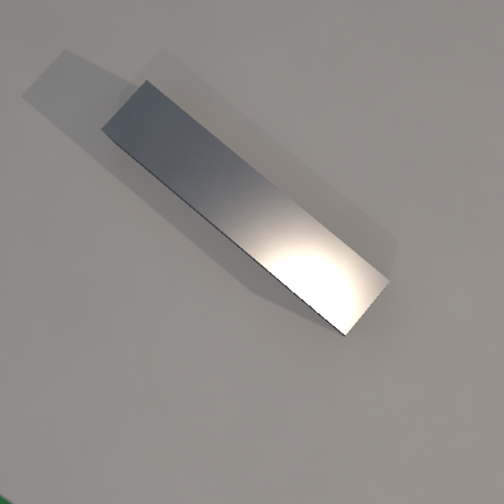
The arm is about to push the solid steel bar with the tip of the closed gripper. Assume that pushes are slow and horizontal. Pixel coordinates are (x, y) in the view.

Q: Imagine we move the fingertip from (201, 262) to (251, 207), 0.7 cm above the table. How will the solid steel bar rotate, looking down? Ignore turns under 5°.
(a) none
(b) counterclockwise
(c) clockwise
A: a
